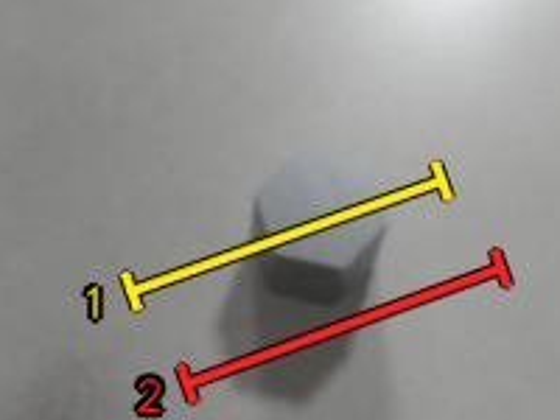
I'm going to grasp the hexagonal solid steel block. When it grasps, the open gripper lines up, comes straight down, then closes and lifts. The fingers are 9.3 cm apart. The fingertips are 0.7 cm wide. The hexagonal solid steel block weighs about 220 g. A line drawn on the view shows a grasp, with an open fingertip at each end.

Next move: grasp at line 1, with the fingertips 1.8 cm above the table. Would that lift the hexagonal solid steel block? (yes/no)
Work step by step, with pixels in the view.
Open fingertips: [131, 291] and [441, 180]
Way in: clear.
The fingers overlap it by 1.4 cm from their tips.
Width at the pads: 3.1 cm
Once gripped, the pads press on it head-on.
Weight: about 220 g
Center of mass: [317, 229], 0.0 cm horizontally from the middle of where it's gripped
The pads can hold that.
Answer: yes
